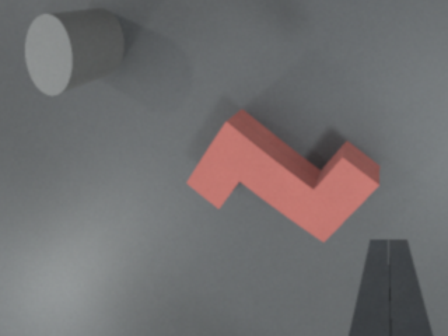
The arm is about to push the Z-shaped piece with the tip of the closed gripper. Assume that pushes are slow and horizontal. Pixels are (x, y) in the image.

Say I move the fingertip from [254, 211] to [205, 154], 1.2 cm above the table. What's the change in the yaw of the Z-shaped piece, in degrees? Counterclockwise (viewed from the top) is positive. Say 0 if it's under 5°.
-30
